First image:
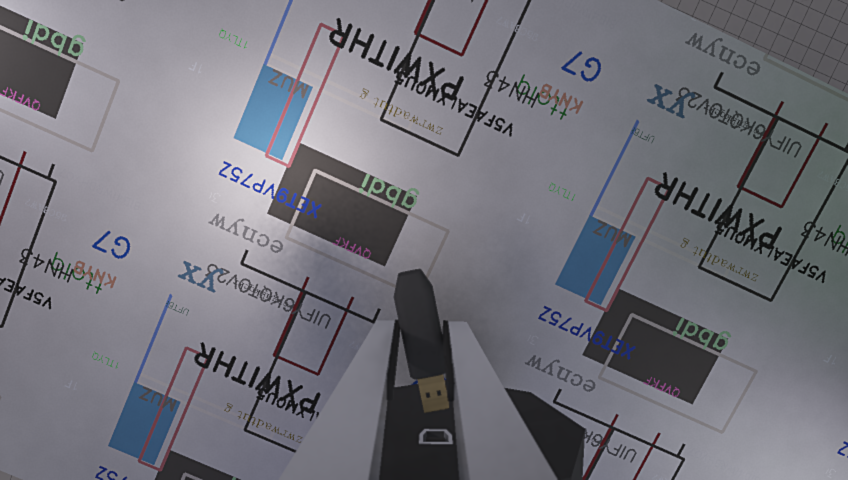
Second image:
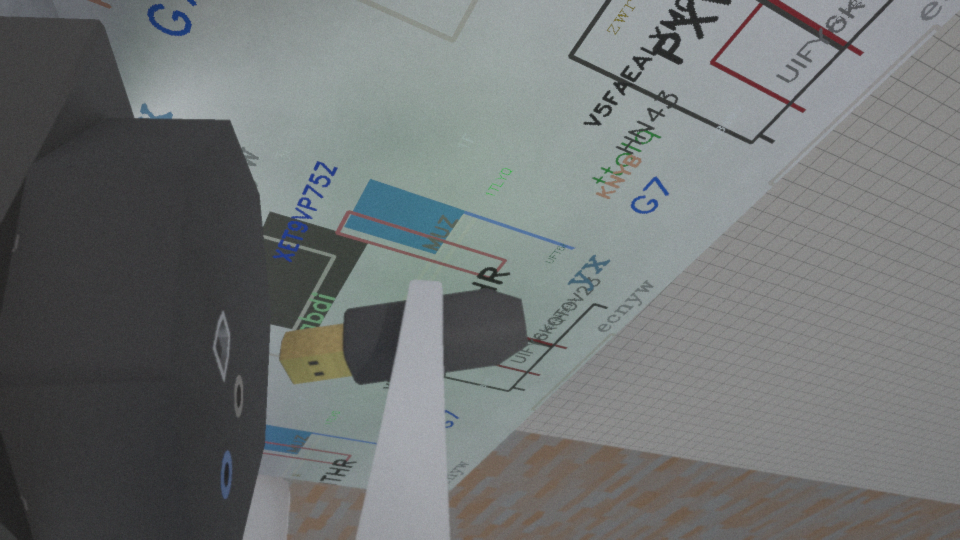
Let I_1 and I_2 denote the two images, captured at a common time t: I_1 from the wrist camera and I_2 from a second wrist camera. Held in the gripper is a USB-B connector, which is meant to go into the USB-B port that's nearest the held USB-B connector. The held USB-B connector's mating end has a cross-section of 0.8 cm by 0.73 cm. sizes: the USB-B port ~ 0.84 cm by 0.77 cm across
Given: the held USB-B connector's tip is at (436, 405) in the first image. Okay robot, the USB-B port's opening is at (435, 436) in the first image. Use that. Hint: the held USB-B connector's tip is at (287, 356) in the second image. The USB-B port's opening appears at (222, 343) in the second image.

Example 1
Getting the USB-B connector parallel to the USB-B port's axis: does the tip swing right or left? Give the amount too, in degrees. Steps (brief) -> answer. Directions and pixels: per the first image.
Tip at (436, 405)
30 mm back along its center line: (418, 316)
If it were straight, that would be at (438, 315)
The difference has a component of 19.7 px left
At about 3.18 px/mm, that's 19.7 / 3.18 = 6.2 mm
Its back end leans asin(6.2 / 30) = 12° that way, so its tip points right
Final answer: 12° left
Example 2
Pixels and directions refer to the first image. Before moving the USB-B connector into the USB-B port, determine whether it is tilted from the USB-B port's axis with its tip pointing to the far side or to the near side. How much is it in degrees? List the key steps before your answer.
If it were straight, the USB-B connector would be seen about 66° from end-on
It's seen about 66° from end-on
Its back end leans 66 - 66 = 0°
Final answer: 0°
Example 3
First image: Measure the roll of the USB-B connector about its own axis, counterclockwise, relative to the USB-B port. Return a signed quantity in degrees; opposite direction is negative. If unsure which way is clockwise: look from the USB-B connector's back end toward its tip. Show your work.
Across its tip, its midline runs from (424, 408) to (448, 403)
Matched to the USB-B port, that would run from (424, 408) to (448, 403)
So it's rolled about 0°
Final answer: 0
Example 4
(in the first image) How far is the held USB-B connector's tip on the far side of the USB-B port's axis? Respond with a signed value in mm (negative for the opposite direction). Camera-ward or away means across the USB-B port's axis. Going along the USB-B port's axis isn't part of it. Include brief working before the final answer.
The first image: tip at (436, 405), USB-B port at (435, 436)
The second image: tip at (287, 356), USB-B port at (222, 343)
Let g be the gap along the axis, d the offset away from the first image's camera, and s the offset to the right in the first image
s ≈ 0.2 mm
In the first image it looks 9.3 mm out along the axis: 0.89 g + 0.45 d = 9.3
In the second image it looks 2.7 mm across the axis (down is positive): -0.78 d + 0.62 s = 2.7
Solving: g = 12.1 mm, d = -3.3 mm
Final answer: -3.3
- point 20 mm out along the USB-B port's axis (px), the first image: (436, 378)
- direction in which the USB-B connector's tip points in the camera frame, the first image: [0.19, 0.97, 0.14]
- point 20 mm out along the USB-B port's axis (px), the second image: (332, 340)
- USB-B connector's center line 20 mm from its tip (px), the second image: (393, 341)
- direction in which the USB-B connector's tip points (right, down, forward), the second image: [-0.99, 0.15, 0.03]
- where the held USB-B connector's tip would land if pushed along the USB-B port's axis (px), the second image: (220, 358)
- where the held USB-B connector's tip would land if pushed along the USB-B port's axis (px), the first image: (436, 441)
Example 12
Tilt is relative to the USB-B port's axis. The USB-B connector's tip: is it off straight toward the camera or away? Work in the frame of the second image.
Away, by 10°.
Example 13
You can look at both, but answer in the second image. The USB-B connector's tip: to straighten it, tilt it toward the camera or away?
Toward, by 10°.
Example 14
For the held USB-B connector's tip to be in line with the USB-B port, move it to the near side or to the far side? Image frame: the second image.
far side
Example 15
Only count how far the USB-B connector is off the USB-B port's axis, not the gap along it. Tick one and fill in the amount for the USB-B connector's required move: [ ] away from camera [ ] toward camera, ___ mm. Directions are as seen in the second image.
Away from camera, 1.9 mm
